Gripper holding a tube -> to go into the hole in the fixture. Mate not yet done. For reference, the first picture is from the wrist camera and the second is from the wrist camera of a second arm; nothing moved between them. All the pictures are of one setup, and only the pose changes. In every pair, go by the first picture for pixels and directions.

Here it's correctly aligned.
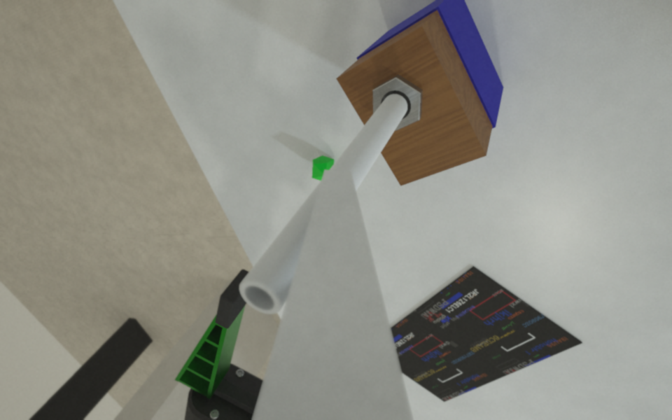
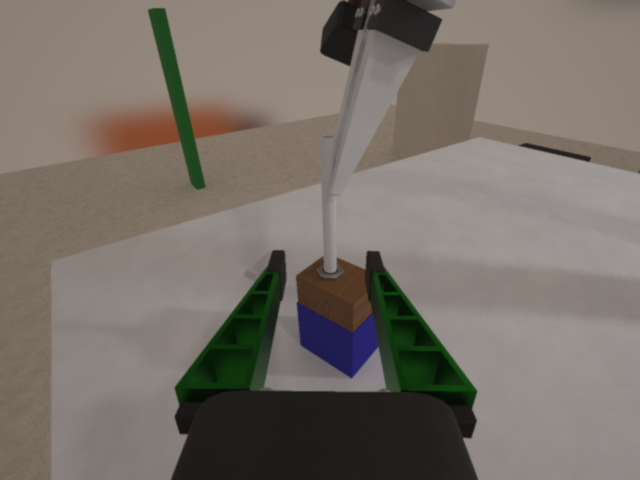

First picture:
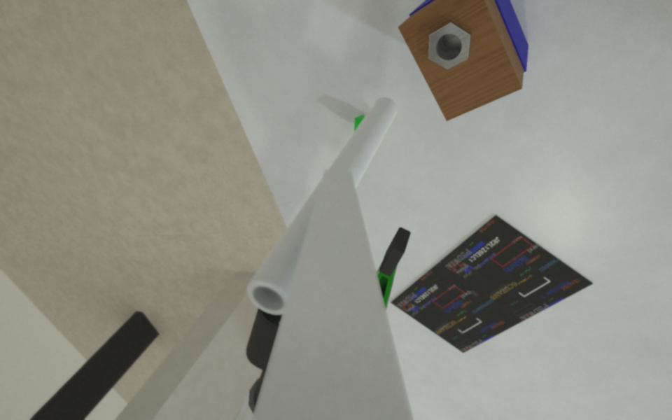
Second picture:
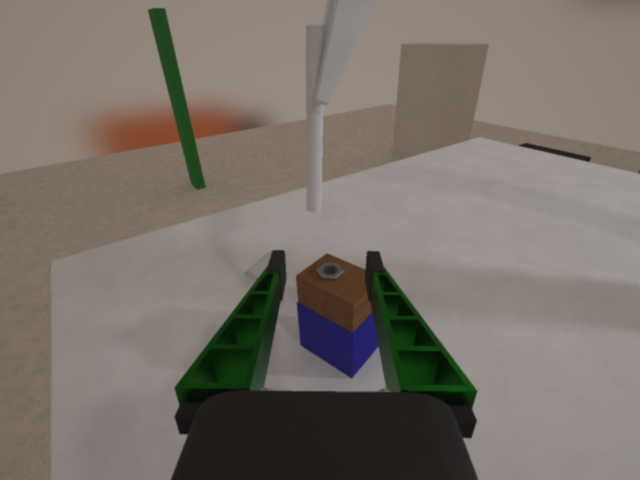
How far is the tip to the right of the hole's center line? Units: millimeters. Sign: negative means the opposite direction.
-14.5

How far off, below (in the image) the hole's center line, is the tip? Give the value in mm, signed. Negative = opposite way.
+10.5

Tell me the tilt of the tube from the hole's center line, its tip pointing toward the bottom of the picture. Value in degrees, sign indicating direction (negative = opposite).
+1
